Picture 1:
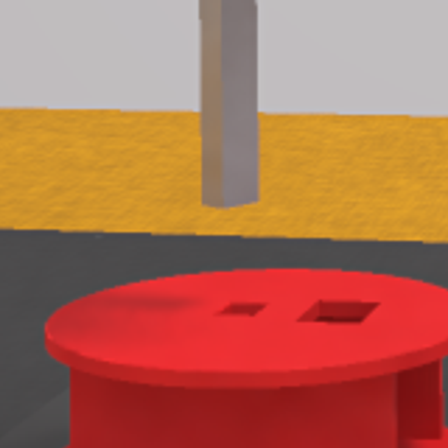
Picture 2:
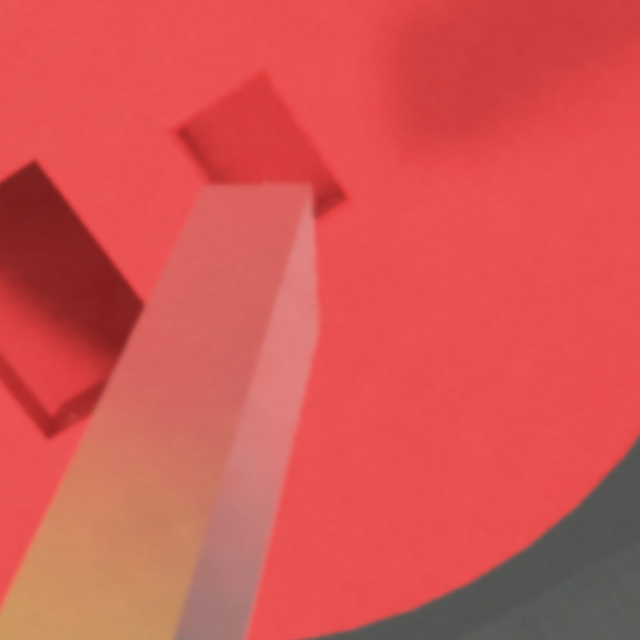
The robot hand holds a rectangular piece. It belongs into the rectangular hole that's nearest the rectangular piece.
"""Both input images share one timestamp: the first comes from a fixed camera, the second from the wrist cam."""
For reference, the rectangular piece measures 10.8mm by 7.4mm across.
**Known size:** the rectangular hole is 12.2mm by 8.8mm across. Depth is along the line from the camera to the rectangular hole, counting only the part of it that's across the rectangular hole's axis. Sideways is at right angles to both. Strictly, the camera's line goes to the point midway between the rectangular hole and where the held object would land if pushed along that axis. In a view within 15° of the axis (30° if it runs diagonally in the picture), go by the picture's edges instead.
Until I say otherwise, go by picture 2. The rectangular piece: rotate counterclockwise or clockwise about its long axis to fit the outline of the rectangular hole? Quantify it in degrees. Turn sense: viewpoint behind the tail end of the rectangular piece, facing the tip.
counterclockwise, 32 deg
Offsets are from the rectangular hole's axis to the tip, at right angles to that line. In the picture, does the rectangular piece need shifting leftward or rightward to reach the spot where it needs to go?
It needs shifting leftward.
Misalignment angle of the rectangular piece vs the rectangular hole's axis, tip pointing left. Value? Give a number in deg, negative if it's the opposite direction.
1
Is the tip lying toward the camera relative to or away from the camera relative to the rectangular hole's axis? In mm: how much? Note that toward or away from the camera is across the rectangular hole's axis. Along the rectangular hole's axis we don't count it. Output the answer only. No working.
toward, 1.7 mm
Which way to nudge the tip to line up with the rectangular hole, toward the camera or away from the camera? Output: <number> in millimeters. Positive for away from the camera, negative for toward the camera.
1.7
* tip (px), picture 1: [230, 203]
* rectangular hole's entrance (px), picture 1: [241, 308]
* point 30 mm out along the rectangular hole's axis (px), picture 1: [240, 175]
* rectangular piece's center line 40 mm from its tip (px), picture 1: [228, 27]
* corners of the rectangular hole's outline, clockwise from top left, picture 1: [215, 313], [230, 301], [268, 302], [252, 315]
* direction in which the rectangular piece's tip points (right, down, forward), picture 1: [0.01, 1.00, 0.00]
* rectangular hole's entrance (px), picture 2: [262, 167]
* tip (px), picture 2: [262, 258]
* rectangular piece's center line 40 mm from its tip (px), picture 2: [169, 530]
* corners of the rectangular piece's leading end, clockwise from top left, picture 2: [203, 184], [311, 184], [319, 330], [215, 330]
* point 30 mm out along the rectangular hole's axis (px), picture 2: [205, 299]
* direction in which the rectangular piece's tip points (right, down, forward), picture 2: [-0.01, -0.43, 0.90]
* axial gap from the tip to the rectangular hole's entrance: 23.4 mm
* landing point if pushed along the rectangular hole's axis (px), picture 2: [299, 161]
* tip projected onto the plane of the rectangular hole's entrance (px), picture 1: [231, 306]
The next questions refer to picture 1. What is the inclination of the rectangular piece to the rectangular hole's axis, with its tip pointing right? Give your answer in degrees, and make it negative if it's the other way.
0
